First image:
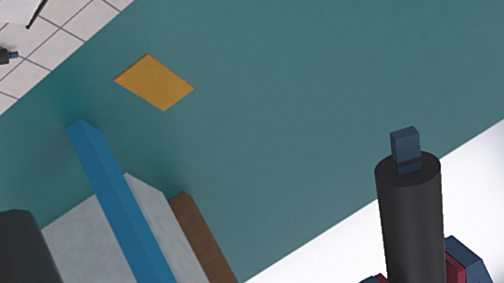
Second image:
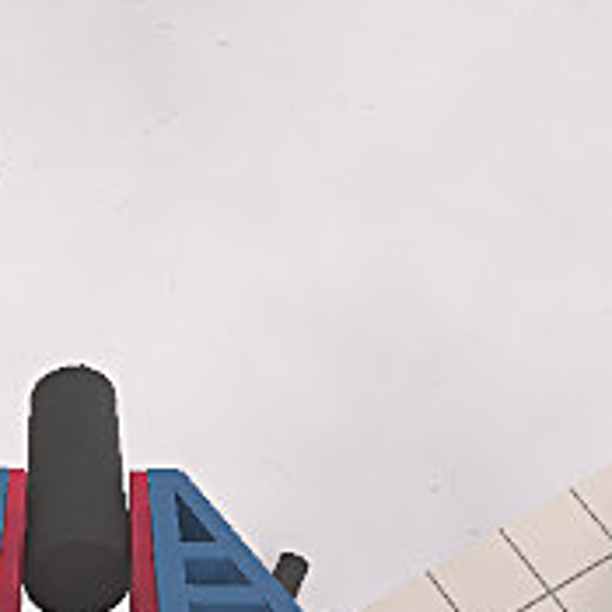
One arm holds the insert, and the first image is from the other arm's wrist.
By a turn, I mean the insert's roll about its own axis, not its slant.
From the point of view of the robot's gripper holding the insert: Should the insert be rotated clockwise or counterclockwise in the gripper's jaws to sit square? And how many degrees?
clockwise, 13°
